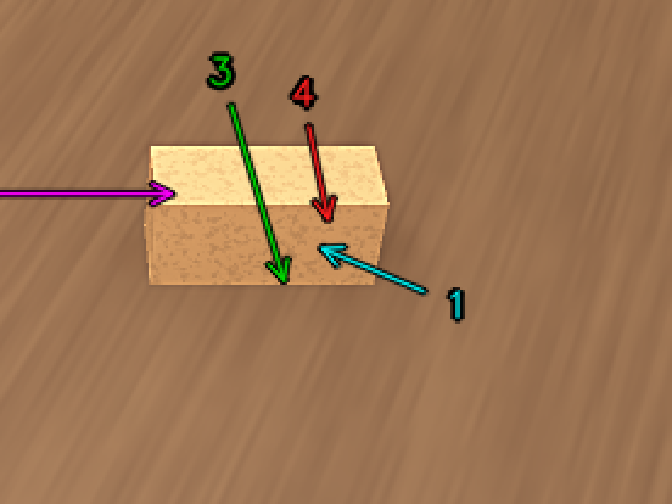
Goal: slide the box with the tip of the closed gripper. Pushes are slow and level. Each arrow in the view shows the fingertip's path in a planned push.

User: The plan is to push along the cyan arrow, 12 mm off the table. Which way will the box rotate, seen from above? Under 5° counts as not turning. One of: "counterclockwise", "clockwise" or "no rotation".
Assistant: counterclockwise
